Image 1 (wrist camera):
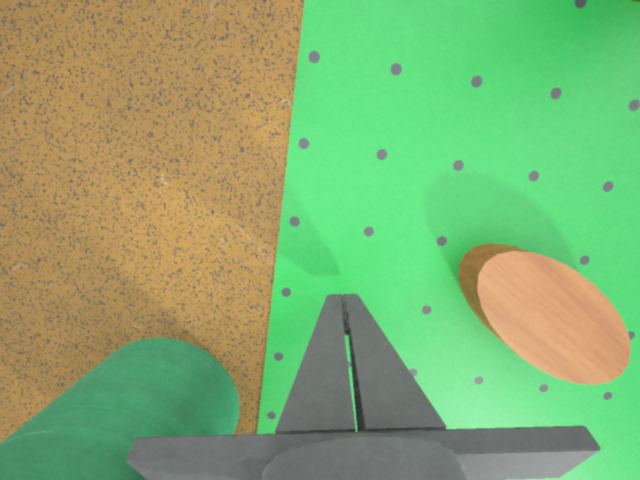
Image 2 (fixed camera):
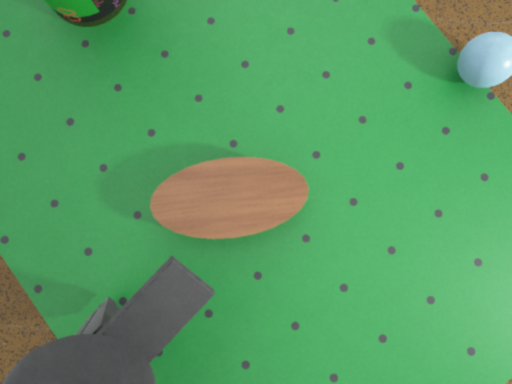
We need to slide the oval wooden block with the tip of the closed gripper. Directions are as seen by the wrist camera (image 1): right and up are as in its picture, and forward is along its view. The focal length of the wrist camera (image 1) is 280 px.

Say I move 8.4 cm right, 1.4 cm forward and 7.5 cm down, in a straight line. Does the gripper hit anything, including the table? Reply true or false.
false
